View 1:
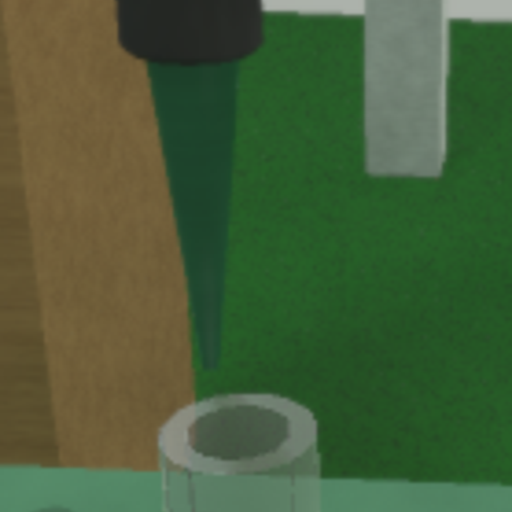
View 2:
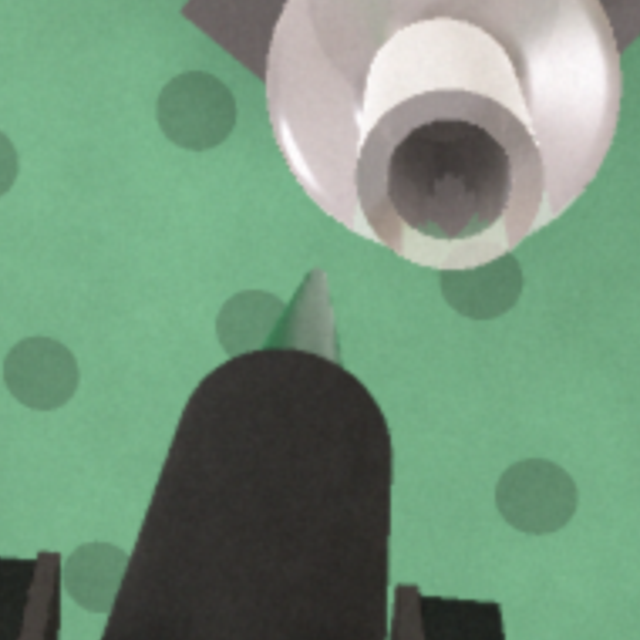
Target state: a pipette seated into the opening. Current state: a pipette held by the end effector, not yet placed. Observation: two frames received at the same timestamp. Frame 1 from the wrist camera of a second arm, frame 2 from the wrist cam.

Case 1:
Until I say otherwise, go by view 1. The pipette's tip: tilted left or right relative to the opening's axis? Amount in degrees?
1 degree left
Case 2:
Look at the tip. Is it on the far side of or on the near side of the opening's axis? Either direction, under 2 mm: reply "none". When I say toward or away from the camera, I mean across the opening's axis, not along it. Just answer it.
Far side
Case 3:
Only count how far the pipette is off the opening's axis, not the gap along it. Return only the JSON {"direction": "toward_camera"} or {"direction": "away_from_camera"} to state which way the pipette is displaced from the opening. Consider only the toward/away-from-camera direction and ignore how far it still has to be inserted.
{"direction": "away_from_camera"}
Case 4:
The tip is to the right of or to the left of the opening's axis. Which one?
Left
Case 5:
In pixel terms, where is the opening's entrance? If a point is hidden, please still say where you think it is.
(238, 431)
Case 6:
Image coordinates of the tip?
(210, 366)
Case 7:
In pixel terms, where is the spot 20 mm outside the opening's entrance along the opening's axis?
(230, 282)
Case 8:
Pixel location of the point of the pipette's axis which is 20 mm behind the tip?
(202, 227)
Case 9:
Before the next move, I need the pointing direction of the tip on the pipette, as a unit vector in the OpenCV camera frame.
[-0.05, 0.91, 0.40]
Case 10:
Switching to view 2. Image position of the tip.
(316, 278)
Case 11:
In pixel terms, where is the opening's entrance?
(449, 179)
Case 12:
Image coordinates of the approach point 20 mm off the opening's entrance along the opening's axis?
(454, 236)
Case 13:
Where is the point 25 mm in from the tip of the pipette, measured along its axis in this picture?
(300, 364)
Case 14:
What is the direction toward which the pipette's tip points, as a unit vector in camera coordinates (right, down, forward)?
[0.15, -0.15, 0.98]
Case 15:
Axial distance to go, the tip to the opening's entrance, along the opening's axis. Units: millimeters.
0.2 mm
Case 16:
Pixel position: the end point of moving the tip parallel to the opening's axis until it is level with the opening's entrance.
(316, 278)
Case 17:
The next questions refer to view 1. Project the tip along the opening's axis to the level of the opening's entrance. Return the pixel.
(210, 367)
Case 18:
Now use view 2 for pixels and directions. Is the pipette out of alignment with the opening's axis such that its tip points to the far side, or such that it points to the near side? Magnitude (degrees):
0 degrees
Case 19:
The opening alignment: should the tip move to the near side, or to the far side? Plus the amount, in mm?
11.4 mm to the near side
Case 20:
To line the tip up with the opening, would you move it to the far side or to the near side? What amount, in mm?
11.4 mm to the near side
